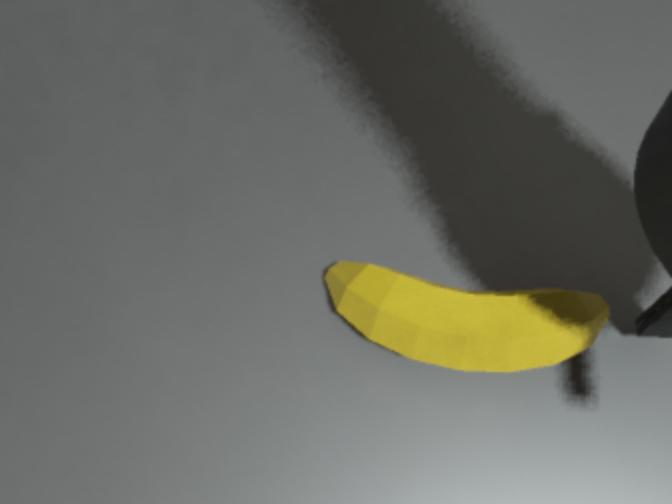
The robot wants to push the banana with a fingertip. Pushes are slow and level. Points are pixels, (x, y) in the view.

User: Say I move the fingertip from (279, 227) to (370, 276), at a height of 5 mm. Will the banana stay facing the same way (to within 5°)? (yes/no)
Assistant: yes

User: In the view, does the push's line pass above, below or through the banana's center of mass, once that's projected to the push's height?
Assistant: Through it

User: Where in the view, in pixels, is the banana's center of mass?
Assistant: (464, 318)

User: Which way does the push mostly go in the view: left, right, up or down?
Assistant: right
